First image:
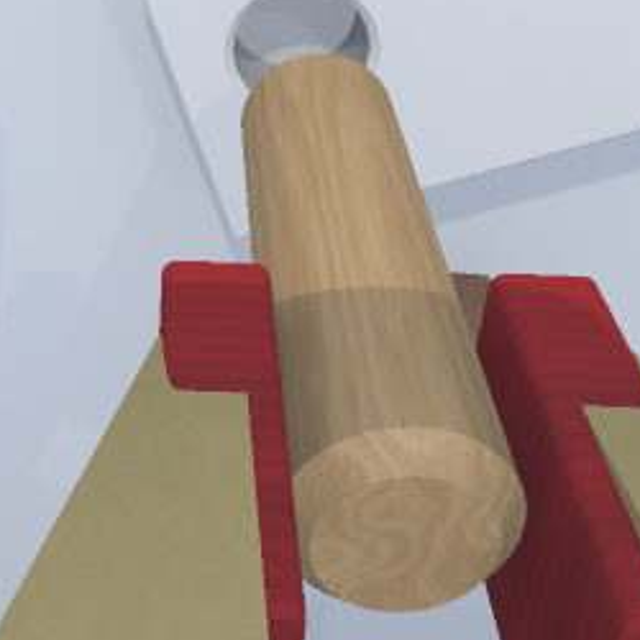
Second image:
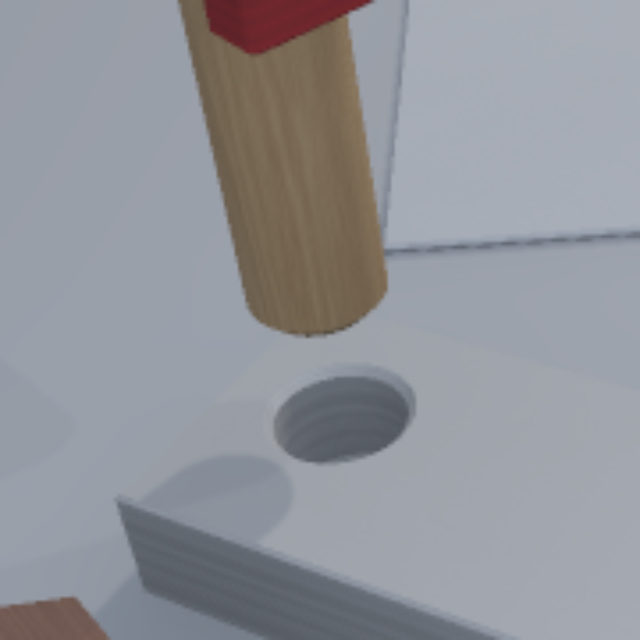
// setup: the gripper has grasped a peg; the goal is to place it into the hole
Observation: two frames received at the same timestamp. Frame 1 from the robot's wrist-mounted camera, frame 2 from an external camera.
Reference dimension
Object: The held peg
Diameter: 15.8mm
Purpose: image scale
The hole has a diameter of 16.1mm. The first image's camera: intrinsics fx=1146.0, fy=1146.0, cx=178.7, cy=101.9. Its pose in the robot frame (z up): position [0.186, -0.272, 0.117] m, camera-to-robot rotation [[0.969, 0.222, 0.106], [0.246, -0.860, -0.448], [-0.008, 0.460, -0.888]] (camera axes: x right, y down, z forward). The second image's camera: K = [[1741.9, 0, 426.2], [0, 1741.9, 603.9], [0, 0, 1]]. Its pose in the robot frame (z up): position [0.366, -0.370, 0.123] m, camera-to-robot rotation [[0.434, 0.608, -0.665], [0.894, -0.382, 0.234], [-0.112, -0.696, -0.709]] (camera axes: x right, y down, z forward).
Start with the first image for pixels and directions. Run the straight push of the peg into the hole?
Yes. It's lined up and straight, so slide it straight in.
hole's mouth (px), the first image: (302, 53)
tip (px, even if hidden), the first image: (315, 113)
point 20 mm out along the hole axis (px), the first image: (319, 136)
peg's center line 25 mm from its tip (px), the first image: (343, 250)
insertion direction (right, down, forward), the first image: [0.01, -0.46, 0.89]
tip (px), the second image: (319, 304)
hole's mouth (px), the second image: (339, 412)
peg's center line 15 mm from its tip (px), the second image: (297, 186)
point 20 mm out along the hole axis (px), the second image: (311, 269)
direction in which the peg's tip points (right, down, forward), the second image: [0.11, 0.70, 0.71]
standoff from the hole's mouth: 15.3 mm
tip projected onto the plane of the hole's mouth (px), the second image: (340, 411)
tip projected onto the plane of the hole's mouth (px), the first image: (302, 52)
